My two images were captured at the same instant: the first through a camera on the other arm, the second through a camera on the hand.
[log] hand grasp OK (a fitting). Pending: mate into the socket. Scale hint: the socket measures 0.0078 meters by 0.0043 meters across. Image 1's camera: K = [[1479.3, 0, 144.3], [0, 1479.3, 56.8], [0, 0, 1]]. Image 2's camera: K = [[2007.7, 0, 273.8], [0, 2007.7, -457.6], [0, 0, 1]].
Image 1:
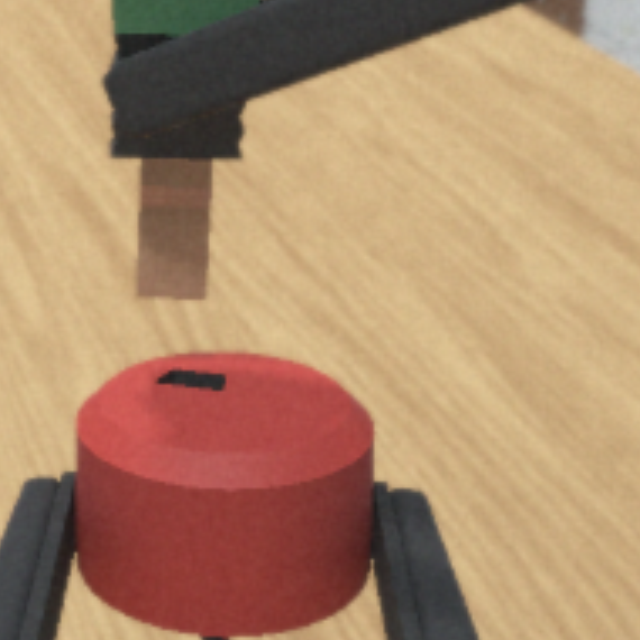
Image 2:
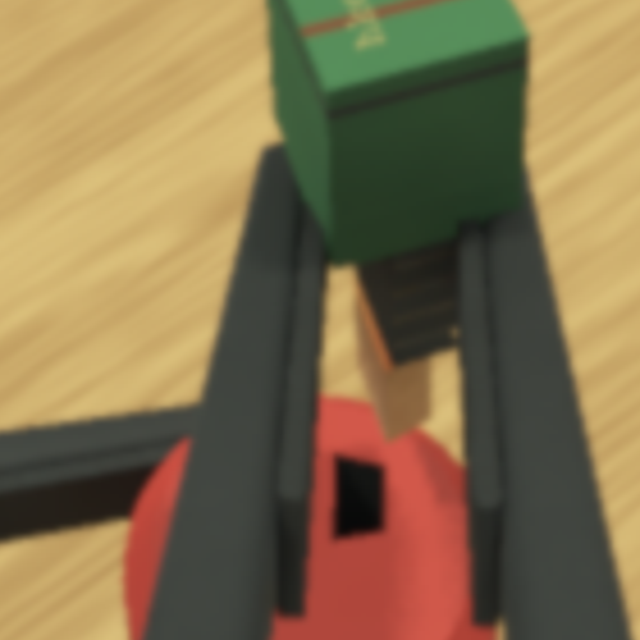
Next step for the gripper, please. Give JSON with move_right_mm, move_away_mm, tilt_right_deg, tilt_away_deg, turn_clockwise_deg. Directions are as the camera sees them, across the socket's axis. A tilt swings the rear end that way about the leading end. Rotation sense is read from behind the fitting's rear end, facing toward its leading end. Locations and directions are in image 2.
{"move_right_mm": -2.9, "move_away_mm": -3.5, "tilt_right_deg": 1, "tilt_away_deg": 2, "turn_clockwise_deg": 20}
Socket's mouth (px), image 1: (193, 379)
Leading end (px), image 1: (169, 292)
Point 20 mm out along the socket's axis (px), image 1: (195, 197)
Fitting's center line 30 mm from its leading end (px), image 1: (181, 18)
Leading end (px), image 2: (395, 398)
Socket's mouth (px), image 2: (359, 497)
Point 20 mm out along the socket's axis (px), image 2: (358, 345)
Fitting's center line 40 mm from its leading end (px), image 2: (393, 68)
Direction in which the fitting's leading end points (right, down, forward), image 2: [0.04, 0.82, 0.57]
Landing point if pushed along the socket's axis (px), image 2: (394, 458)
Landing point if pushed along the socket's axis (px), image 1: (169, 365)
